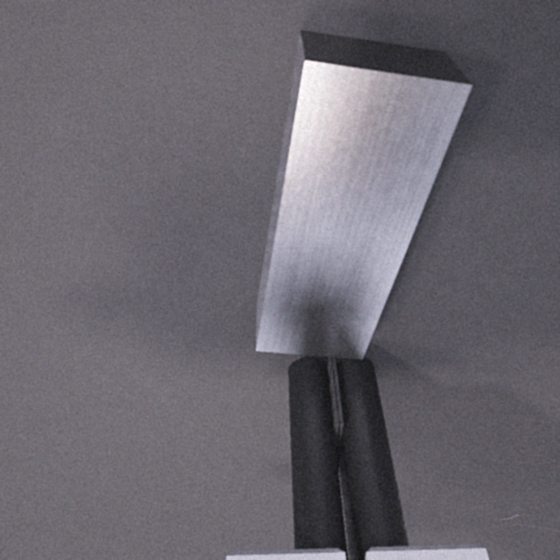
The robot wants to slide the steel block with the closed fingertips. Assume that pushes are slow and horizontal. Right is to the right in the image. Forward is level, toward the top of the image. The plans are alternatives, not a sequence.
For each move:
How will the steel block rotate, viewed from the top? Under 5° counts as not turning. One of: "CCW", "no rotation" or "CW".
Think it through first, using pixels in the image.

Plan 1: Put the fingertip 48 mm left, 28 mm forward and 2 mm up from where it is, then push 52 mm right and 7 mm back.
Center of mass: [336, 223]
Path: [99, 309] to [356, 331]
Looking along the push, its line passes 26 mm right of the center of mass.
Pushing on the right turns it counterclockwise.
Answer: CCW

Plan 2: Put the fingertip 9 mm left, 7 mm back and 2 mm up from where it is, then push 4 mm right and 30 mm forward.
Center of mass: [336, 223]
Path: [290, 410] to [313, 326]
Looking along the push, its line passes 1 mm right of the center of mass.
That leaves almost no lever to turn it.
Answer: no rotation

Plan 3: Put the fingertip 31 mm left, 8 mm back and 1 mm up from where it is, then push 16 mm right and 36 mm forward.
Center of mass: [336, 223]
Path: [204, 407] to [265, 305]
Looking along the push, its line passes 3 mm left of the center of mass.
That leaves almost no lever to turn it.
Answer: no rotation

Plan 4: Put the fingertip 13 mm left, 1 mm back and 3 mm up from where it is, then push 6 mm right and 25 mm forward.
Center of mass: [336, 223]
Path: [274, 397] to [301, 325]
The line of the push goes through the center of mass.
That leaves almost no lever to turn it.
Answer: no rotation
